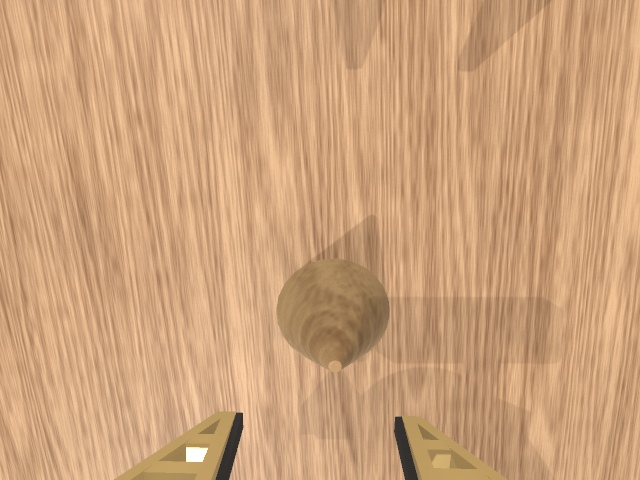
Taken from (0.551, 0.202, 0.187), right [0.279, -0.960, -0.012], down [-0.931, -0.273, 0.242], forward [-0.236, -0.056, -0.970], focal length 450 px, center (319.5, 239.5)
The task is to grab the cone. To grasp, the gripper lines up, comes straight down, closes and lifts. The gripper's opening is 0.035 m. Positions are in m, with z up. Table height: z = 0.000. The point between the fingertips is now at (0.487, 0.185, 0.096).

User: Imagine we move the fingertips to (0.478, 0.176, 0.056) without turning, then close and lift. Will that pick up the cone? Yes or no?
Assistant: No
